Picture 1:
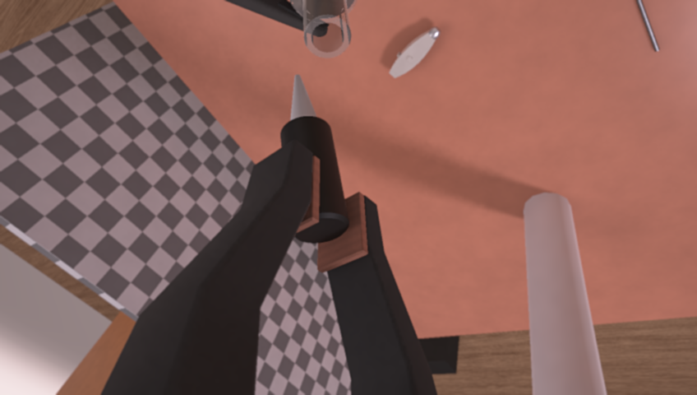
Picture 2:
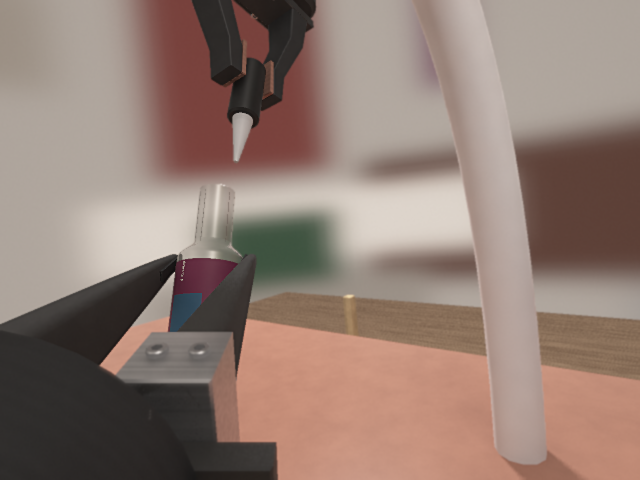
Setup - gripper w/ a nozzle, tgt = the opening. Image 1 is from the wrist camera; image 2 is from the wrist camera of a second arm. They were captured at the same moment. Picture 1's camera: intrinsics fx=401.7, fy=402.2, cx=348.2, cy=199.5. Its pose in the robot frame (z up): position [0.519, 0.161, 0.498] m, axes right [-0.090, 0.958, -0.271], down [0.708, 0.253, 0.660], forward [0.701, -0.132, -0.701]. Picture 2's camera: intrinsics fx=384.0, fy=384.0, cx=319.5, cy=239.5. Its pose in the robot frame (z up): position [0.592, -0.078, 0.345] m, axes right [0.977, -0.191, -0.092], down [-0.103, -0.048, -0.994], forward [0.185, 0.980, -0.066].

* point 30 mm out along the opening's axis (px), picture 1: [332, 92]

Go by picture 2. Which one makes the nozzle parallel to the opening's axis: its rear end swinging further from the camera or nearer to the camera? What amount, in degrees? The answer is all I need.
5° nearer

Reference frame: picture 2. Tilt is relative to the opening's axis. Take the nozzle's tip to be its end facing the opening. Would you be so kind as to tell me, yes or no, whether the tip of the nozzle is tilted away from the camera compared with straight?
No
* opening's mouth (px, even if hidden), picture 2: [217, 191]
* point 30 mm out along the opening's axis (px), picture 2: [222, 139]

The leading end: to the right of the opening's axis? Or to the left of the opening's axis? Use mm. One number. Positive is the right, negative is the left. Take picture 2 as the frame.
7.4

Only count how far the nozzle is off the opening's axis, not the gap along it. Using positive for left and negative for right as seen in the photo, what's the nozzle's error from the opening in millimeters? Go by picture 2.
-7.4 mm
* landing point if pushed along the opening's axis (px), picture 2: [234, 182]
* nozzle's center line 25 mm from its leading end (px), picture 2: [242, 121]

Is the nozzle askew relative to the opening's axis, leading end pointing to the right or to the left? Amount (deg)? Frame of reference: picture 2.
4° left
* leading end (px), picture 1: [297, 76]
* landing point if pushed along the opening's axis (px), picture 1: [297, 58]
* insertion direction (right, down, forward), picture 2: [0.00, 0.95, -0.32]
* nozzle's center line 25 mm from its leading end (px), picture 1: [305, 129]
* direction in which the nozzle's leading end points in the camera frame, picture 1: [-0.17, -0.84, 0.52]
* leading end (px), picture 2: [235, 161]

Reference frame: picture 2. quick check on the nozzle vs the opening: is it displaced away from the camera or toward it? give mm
toward the camera, 11.7 mm
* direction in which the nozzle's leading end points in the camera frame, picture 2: [-0.05, 0.91, -0.41]
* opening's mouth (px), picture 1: [327, 37]
